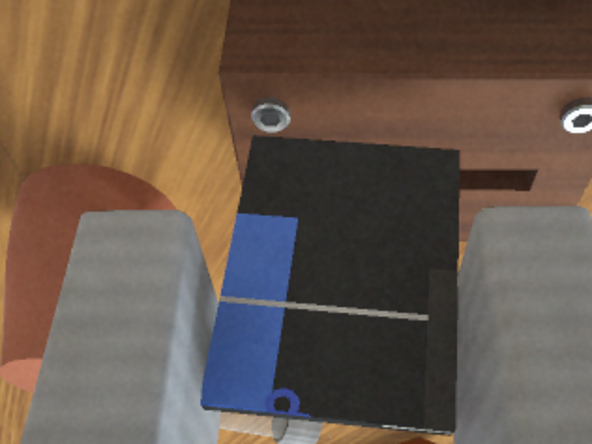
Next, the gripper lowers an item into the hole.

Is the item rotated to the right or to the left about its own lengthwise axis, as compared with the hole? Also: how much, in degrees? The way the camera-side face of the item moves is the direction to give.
0 degrees
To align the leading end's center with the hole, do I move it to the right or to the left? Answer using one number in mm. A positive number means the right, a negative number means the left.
9.7
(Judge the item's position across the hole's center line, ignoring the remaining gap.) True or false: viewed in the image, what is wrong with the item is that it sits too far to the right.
False
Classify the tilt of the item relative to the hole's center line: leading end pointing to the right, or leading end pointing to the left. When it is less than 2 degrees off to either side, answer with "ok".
Right
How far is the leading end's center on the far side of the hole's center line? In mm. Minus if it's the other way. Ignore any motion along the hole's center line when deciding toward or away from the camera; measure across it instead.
-12.3
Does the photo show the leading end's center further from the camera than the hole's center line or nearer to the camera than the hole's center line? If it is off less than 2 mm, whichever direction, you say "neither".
Nearer
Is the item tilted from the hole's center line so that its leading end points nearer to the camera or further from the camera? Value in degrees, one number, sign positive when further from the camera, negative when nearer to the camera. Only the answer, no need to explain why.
-4
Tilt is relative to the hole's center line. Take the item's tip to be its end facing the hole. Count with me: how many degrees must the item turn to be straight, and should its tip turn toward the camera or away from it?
4 degrees, away from the camera.
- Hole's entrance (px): [435, 179]
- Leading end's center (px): [355, 146]
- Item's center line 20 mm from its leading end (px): [337, 303]
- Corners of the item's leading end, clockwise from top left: [252, 134], [460, 148], [457, 159], [255, 145]
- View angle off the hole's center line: 51 degrees
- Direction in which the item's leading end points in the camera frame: [0.11, -0.88, 0.46]
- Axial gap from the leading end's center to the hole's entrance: 4.2 mm
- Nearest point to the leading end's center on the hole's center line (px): [437, 205]
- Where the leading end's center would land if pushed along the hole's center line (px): [355, 120]
